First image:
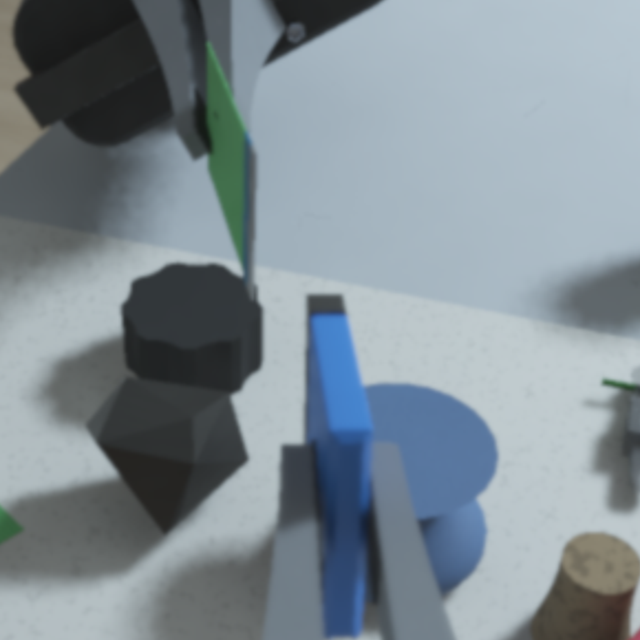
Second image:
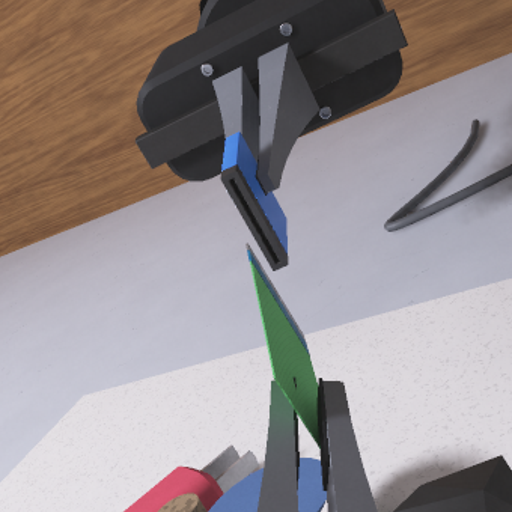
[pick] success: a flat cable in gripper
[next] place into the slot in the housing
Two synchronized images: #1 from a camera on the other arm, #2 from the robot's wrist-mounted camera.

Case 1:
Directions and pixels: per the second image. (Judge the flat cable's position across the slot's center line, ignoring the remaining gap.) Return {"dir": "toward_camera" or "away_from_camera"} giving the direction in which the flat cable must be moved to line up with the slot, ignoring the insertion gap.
{"dir": "away_from_camera"}
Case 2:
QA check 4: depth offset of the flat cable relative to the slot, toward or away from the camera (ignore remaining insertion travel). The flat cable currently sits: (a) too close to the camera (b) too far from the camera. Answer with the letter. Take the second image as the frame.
a
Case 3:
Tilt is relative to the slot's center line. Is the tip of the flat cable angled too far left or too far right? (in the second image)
Too far left
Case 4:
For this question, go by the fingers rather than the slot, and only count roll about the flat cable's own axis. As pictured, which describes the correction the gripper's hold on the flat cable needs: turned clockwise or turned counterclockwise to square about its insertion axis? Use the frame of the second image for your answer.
It needs to be turned clockwise.
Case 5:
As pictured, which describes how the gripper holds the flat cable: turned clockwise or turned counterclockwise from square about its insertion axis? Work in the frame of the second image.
It's held turned counterclockwise from square.
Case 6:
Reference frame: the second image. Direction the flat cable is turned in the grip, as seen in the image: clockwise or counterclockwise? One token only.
counterclockwise
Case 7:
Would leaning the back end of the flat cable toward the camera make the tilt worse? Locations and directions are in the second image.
Yes
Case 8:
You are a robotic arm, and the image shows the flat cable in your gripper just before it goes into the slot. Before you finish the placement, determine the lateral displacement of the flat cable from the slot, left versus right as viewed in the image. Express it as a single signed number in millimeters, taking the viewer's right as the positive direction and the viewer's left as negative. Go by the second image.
+5.4 mm
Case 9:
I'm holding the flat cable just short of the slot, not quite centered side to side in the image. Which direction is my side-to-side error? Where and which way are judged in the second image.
Rightward.
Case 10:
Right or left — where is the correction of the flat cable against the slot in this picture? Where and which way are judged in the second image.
Left
